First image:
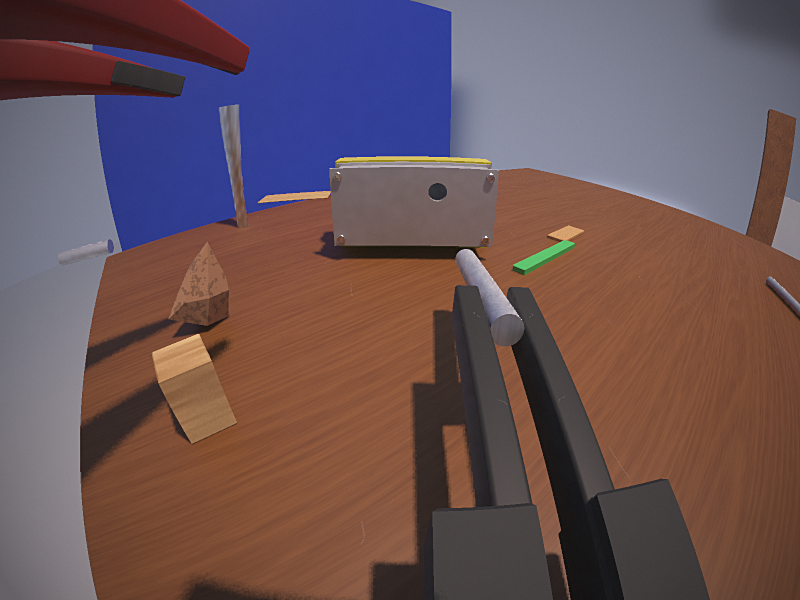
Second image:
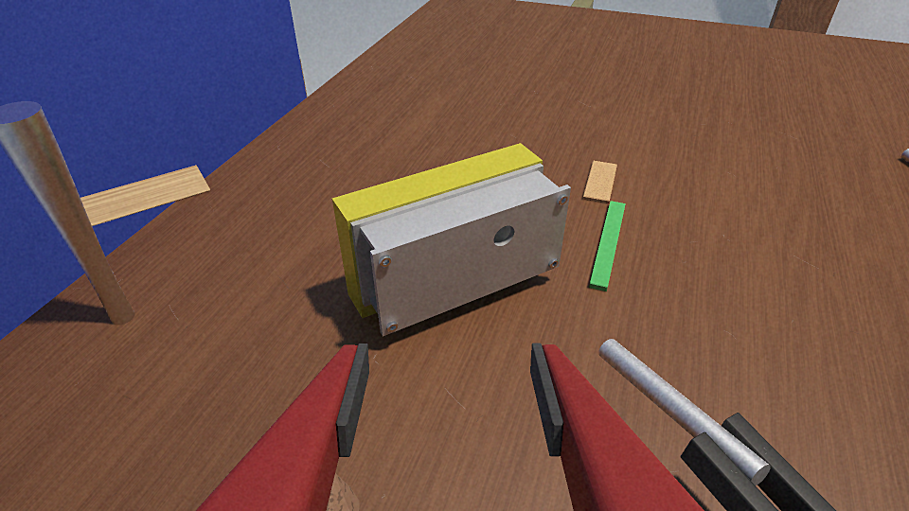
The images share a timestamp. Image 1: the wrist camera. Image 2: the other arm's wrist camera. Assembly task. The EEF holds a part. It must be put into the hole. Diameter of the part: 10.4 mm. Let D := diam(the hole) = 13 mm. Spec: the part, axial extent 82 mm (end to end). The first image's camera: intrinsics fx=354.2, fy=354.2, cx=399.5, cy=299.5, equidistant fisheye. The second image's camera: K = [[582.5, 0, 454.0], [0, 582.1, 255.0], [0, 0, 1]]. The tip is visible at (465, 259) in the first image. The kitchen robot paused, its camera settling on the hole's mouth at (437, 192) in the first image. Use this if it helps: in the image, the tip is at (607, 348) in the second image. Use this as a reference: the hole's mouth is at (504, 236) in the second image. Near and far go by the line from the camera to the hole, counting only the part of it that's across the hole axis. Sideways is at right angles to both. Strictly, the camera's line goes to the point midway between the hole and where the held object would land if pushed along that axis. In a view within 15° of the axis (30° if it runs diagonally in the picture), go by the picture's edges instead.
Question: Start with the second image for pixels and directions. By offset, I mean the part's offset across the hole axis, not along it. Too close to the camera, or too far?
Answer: Too far.
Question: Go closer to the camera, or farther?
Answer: Closer.
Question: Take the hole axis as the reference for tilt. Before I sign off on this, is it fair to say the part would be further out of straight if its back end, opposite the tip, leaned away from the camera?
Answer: No
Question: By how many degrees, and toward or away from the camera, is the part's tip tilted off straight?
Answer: 7.3 degrees, away from the camera.
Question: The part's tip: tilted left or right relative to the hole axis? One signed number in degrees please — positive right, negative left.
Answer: -5.1
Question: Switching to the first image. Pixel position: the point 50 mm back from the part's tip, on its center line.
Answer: (485, 292)
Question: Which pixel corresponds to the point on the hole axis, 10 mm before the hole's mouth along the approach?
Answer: (438, 195)
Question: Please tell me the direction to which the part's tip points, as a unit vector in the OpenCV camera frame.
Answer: [0.03, -0.36, 0.93]
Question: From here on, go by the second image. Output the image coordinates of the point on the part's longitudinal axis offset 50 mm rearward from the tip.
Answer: (690, 418)
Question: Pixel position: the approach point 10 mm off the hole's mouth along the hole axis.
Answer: (514, 246)
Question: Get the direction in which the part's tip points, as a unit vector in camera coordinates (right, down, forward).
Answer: [-0.48, -0.44, 0.76]
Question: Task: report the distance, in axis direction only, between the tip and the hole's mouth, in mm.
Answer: 77.2 mm
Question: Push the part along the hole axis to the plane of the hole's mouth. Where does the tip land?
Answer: (516, 254)
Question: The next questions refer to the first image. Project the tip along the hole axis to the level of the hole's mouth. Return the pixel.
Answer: (449, 216)
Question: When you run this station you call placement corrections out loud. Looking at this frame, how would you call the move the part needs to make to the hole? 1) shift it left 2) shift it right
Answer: 1
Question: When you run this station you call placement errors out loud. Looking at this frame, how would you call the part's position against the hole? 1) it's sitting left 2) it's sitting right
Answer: 2
